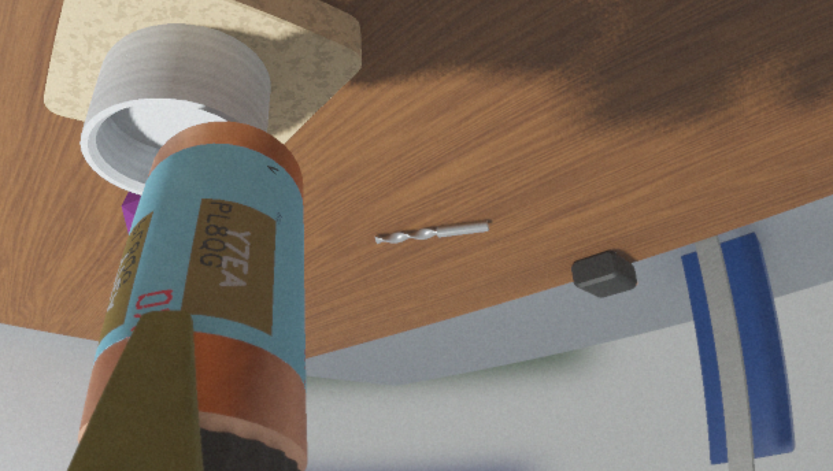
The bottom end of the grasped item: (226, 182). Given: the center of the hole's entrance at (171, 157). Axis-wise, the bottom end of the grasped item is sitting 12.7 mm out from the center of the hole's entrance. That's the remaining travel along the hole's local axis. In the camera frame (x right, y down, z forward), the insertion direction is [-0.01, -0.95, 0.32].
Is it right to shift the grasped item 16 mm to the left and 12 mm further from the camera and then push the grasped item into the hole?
Not yet. Tilt the grasped item's rear end 4° to the right and 21° further from the camera, pivoting on its leading end. Then make that move, and guide it straight in.
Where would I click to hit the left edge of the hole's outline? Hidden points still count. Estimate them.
(94, 149)
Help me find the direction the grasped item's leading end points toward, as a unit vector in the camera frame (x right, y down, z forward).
[-0.05, -0.76, 0.64]
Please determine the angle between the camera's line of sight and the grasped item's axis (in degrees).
39
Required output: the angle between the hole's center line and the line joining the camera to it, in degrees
58
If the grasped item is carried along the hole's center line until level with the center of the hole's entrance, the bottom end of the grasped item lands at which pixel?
(231, 141)
